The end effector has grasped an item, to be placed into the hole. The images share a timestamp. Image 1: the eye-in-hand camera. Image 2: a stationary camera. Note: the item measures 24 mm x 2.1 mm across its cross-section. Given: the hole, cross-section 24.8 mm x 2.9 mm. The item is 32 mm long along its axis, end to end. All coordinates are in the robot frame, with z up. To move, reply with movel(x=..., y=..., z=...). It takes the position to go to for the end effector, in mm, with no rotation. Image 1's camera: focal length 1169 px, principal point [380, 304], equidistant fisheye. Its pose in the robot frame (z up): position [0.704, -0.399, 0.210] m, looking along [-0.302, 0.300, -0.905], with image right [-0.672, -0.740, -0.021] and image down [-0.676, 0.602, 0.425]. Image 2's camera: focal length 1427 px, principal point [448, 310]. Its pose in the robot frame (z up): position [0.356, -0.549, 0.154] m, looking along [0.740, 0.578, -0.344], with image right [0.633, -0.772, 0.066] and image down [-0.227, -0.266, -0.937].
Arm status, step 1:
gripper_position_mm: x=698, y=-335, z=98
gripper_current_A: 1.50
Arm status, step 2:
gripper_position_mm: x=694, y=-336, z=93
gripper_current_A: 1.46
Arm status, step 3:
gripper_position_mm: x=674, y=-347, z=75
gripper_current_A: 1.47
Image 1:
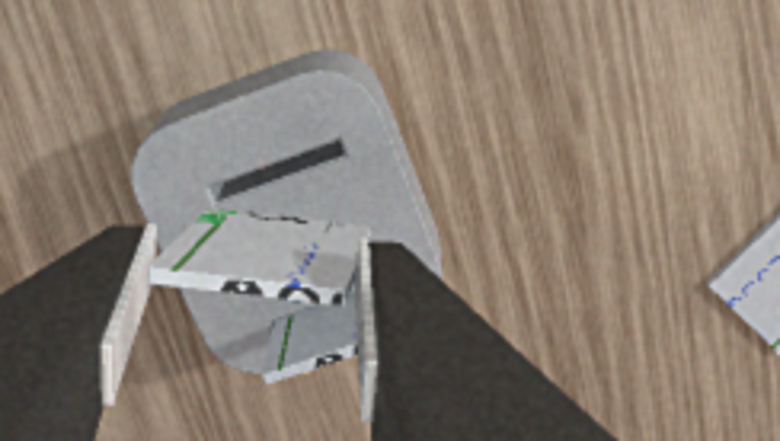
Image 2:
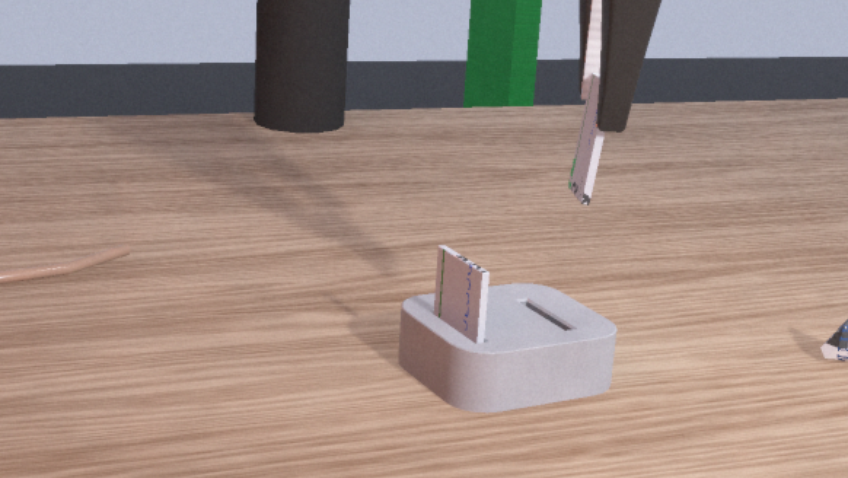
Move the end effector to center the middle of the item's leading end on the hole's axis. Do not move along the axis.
movel(x=675, y=-340, z=75)
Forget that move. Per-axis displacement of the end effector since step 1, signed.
x=-24, y=-12, z=-23
